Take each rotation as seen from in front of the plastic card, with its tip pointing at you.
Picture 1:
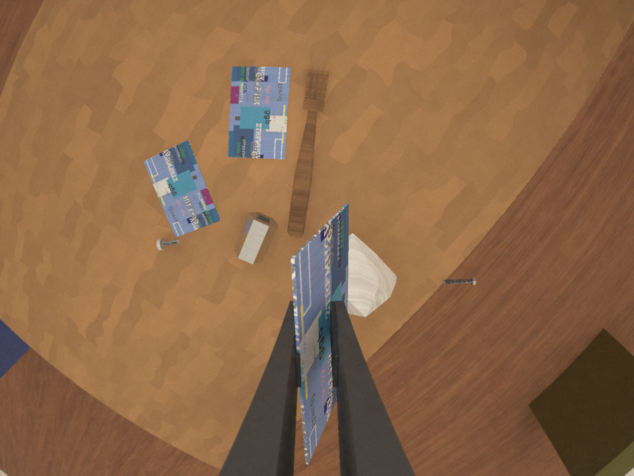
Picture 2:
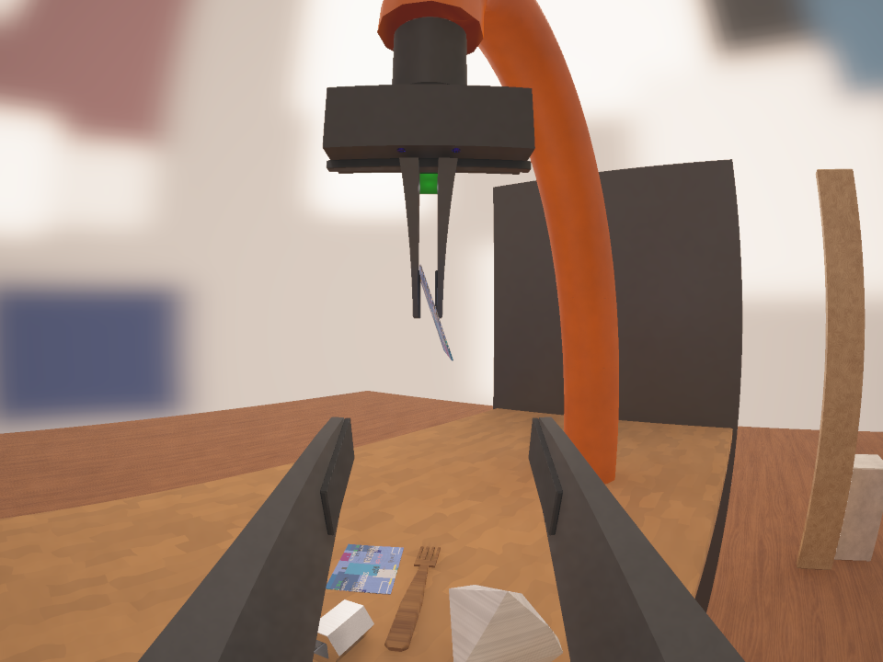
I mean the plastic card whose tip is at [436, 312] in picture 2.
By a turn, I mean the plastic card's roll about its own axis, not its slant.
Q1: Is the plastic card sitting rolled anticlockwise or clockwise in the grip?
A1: Anticlockwise

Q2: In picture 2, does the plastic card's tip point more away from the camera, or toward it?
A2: Toward
